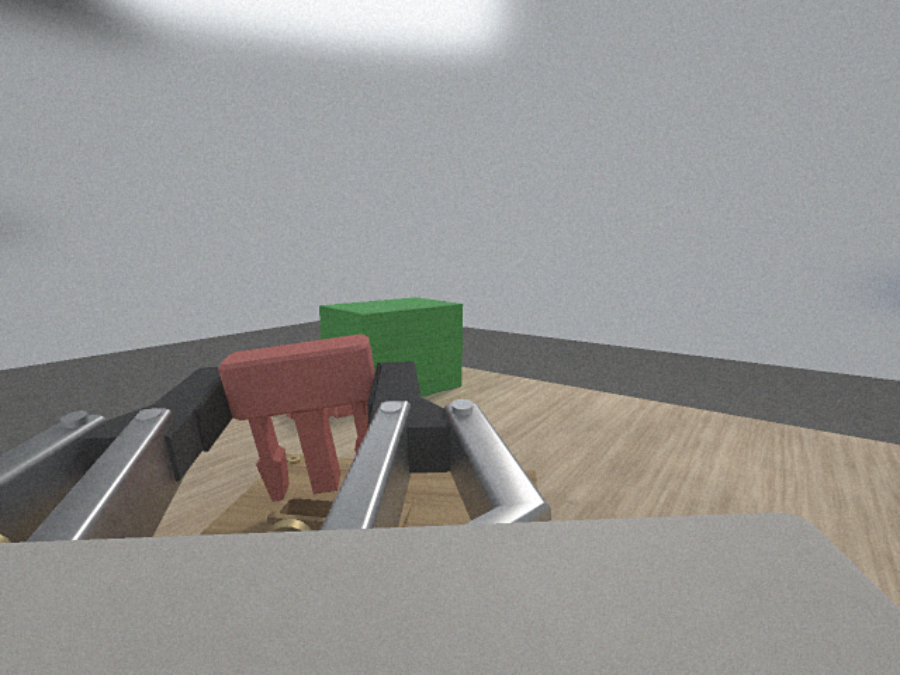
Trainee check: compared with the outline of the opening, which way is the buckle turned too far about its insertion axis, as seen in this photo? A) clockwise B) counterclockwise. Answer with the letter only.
B
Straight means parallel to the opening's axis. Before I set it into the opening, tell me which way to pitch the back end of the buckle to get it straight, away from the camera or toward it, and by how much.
Away from the camera by 6°
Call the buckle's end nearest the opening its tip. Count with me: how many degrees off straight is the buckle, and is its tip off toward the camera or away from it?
6 degrees, away from the camera.
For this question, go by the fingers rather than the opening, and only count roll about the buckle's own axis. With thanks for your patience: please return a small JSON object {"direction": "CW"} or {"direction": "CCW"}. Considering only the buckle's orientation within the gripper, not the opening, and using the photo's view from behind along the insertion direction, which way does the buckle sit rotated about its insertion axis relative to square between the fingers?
{"direction": "CCW"}
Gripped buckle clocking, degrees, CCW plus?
+3°
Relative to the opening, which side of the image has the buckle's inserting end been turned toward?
Right
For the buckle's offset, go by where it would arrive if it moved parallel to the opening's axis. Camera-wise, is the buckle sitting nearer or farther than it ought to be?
farther
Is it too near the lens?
No
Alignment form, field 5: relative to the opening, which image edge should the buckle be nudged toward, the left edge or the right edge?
Right edge
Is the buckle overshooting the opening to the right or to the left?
left
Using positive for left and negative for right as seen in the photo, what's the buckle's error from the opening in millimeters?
+3 mm
